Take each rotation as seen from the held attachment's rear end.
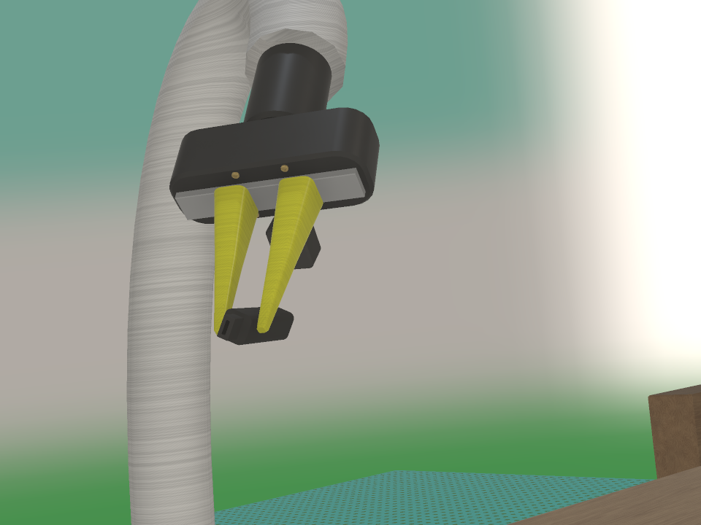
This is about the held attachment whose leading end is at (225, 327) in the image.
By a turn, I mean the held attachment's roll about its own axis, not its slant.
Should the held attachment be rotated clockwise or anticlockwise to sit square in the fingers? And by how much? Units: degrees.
Clockwise, 27°
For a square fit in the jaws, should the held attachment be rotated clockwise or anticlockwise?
Clockwise
